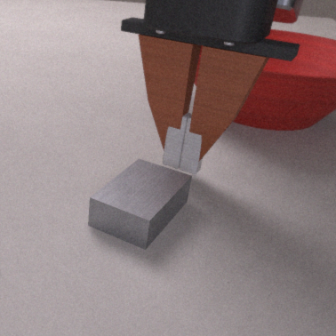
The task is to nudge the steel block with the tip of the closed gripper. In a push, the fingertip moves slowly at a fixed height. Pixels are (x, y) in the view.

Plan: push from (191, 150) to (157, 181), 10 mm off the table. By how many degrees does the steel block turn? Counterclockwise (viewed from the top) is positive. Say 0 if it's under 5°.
0
